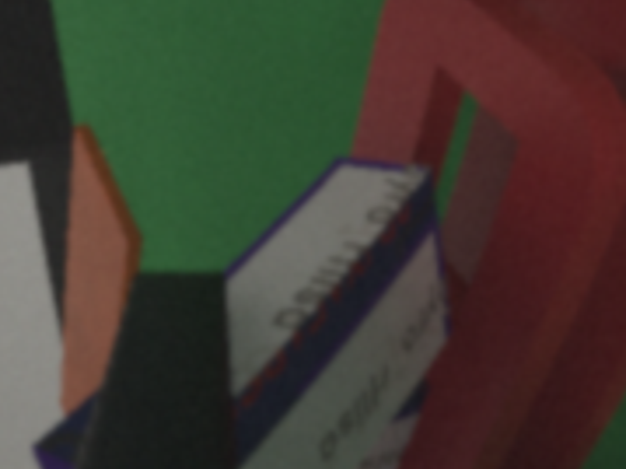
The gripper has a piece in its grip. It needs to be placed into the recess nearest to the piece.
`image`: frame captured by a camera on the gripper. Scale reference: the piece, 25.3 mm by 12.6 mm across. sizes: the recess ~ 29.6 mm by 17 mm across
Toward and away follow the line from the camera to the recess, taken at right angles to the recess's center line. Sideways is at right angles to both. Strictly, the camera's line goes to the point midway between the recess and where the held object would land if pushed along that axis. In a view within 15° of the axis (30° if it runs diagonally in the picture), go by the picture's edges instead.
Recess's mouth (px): [448, 197]
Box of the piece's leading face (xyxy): [343, 157, 449, 326]
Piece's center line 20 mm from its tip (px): [317, 344]
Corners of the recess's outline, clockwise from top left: [437, 62], [520, 141], [455, 323], [389, 241]
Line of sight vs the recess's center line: 56.0°
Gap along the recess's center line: 6 mm
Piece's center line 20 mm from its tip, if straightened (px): [253, 283]
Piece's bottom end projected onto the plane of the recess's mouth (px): [434, 234]

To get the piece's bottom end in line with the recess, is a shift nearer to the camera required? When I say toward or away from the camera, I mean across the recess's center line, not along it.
Yes

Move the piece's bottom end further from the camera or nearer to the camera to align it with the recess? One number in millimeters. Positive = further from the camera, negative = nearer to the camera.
-5

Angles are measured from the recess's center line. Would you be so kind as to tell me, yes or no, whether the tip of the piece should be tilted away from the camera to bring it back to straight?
No

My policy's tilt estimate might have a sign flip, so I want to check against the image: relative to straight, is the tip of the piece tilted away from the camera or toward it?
The tip is tilted away from the camera.

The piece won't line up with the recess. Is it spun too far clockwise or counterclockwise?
It's spun 19.7° too far counterclockwise.
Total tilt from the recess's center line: 32.2°
